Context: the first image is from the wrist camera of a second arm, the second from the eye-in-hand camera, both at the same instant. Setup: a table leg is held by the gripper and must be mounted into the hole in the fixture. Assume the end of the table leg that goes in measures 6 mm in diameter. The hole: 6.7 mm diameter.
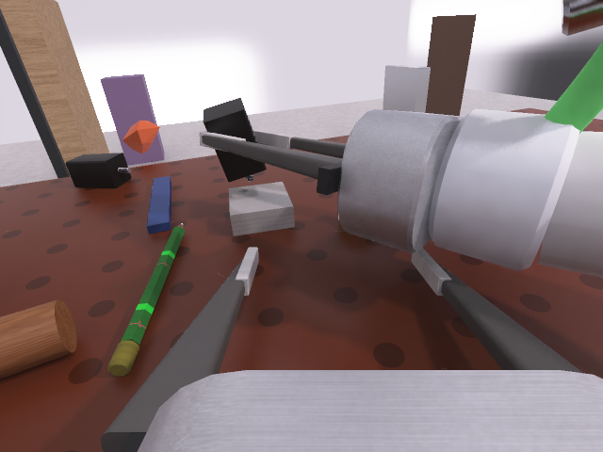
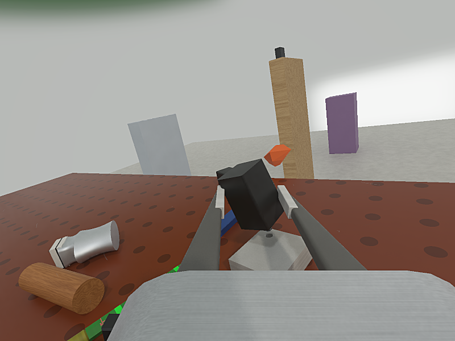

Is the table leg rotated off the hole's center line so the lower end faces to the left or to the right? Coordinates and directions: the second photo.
right

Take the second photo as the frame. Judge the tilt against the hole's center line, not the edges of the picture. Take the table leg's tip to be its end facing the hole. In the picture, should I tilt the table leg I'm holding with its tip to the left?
Yes

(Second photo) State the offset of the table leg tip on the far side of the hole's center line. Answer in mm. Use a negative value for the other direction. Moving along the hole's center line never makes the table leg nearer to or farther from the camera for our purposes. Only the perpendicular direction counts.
-11.3

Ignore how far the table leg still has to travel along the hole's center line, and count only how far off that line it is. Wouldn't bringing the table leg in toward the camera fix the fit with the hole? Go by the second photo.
No
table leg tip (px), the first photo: (250, 179)
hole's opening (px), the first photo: (243, 190)
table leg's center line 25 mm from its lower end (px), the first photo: (239, 152)
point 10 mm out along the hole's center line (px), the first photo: (241, 179)
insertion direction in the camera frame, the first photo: [0.06, 0.87, 0.49]
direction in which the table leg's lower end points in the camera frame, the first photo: [0.23, 0.75, 0.62]
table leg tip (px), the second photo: (268, 229)
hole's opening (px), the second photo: (269, 235)
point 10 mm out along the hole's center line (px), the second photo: (267, 225)
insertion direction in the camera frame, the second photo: [0.20, 0.94, 0.28]
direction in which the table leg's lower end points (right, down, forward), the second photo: [0.44, 0.87, 0.22]
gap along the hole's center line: 12.5 mm
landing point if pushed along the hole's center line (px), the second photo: (270, 242)
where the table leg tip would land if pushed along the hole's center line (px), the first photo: (252, 193)

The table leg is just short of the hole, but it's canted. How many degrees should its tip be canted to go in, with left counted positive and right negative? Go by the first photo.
+12.2°

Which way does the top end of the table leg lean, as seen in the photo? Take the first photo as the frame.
Left
